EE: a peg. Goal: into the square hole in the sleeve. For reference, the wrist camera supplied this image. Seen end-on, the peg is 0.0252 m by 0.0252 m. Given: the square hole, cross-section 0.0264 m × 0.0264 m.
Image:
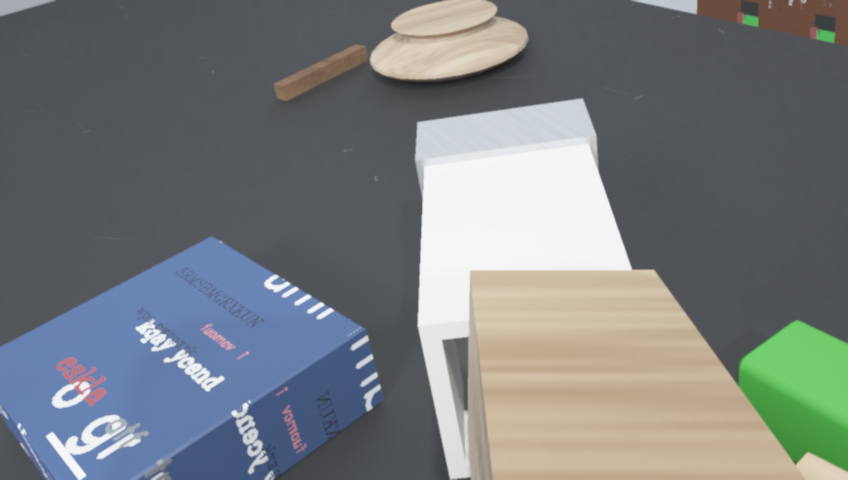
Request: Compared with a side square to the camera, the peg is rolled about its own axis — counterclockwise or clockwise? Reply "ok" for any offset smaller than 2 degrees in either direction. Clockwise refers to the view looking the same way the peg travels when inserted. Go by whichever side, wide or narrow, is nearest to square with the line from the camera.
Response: clockwise

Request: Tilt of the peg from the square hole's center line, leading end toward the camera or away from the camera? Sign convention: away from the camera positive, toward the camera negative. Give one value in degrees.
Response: 13

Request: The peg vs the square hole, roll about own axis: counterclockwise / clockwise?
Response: clockwise

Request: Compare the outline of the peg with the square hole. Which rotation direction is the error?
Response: Clockwise

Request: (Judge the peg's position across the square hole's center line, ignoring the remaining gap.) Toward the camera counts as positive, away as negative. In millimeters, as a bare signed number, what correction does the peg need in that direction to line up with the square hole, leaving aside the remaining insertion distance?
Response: -11.8

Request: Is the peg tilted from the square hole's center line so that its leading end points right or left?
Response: left

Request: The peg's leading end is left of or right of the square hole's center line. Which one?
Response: right

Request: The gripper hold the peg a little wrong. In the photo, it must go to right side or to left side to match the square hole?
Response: Left side

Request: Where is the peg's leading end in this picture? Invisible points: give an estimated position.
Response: (556, 350)

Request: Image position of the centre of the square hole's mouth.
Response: (538, 396)

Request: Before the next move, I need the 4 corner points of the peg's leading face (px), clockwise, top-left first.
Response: (476, 274), (644, 274), (632, 423), (473, 422)

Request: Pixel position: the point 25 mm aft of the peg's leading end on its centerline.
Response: (586, 445)

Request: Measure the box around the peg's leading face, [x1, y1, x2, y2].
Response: [473, 274, 644, 423]

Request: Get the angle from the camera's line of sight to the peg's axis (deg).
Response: 27 degrees

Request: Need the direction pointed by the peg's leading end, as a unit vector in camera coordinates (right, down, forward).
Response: [0.01, -0.31, 0.95]

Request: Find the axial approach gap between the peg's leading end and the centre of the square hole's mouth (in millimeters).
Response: 4.0 mm

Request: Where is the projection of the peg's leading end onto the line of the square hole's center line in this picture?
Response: (541, 414)

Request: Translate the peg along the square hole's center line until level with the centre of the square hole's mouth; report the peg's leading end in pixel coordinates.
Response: (553, 333)
